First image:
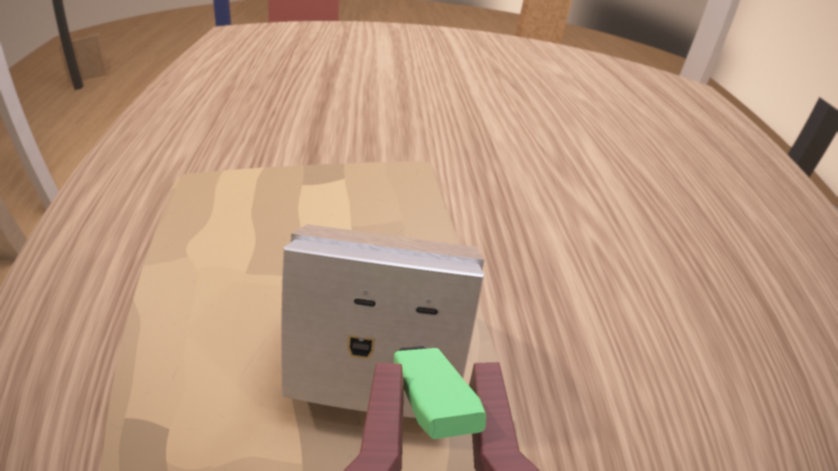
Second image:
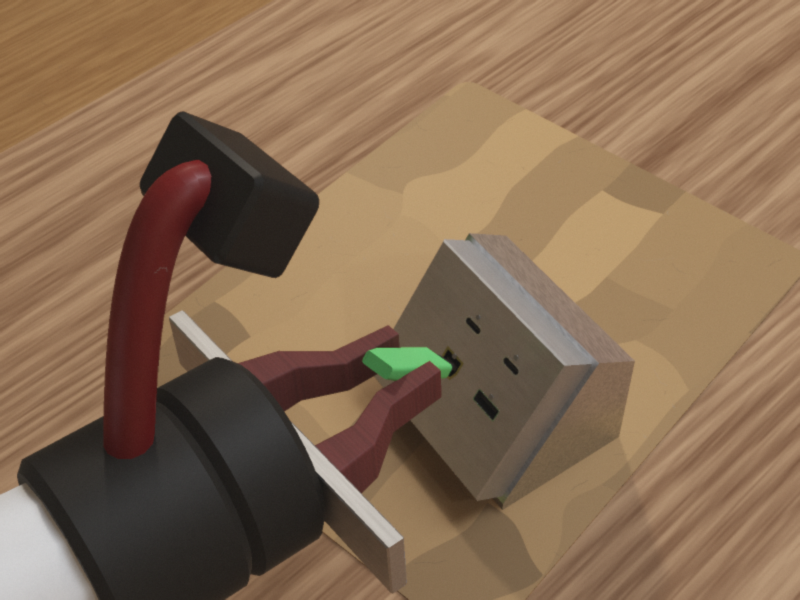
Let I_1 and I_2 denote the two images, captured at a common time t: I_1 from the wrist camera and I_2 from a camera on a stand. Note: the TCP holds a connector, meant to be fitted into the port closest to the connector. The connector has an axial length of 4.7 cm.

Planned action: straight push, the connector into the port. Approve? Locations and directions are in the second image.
Not yet. Swing the connector's rear end 15° farther from the camera, pivoting on its tip. Twist it 8° clockwise, as seen from its rear end. Move the connector 0.003 m down in the image and 0.004 m closer to the camera. Then push it straight in.
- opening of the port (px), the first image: (426, 310)
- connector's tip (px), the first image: (412, 350)
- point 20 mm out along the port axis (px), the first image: (427, 333)
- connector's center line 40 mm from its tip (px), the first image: (448, 410)
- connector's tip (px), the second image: (445, 362)
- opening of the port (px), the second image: (510, 366)
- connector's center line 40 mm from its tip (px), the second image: (388, 364)
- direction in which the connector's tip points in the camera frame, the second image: [0.49, 0.02, 0.87]
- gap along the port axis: 0.032 m
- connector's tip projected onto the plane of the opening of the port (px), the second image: (502, 359)
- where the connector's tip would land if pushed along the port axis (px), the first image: (413, 311)
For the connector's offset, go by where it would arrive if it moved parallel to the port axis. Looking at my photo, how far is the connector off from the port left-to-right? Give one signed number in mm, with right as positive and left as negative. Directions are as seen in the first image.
-5 mm
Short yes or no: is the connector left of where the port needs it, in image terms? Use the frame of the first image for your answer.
Yes
